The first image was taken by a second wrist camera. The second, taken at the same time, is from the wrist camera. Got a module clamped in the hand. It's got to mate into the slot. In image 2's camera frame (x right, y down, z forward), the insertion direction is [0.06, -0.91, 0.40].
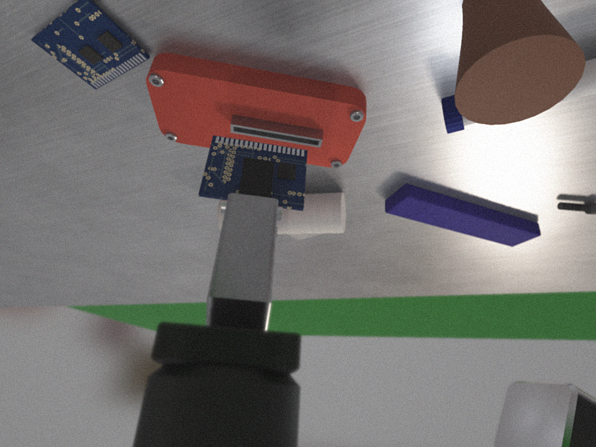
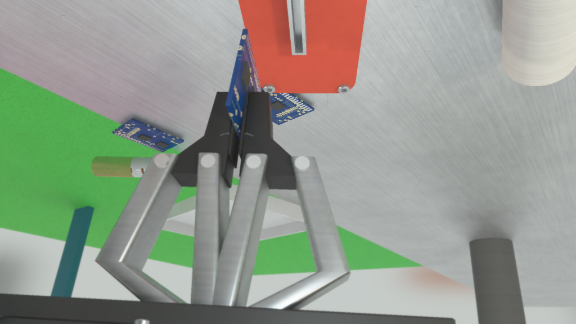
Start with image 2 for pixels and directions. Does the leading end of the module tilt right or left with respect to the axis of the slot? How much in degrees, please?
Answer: 4° right

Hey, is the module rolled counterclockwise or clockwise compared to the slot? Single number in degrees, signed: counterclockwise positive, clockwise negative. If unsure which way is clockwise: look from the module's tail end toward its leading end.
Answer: 0

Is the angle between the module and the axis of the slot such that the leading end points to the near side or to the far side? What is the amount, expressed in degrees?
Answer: 0°

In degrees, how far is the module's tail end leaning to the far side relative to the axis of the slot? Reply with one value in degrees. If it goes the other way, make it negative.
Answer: 0

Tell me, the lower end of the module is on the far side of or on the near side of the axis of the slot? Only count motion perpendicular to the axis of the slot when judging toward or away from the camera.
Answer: far side

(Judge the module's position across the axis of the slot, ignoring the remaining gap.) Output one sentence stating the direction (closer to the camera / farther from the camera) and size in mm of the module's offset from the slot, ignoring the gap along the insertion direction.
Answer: The module is 8.5 mm farther from the camera.
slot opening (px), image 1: x=276, y=136
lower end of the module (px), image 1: x=260, y=143
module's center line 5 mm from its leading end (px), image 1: x=259, y=152
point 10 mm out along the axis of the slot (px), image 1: x=274, y=152
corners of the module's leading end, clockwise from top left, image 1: x=213, y=135, x=307, y=149, x=306, y=152, x=213, y=137
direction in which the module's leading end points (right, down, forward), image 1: [0.07, -0.86, 0.50]
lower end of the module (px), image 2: x=254, y=66
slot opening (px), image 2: x=296, y=16
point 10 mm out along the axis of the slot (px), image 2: x=295, y=37
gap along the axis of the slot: 18.3 mm
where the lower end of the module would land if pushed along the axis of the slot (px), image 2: x=258, y=28
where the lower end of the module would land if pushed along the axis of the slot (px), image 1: x=266, y=111

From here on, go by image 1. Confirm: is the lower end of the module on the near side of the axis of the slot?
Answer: yes

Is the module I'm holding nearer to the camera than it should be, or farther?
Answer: It's nearer than it should be.
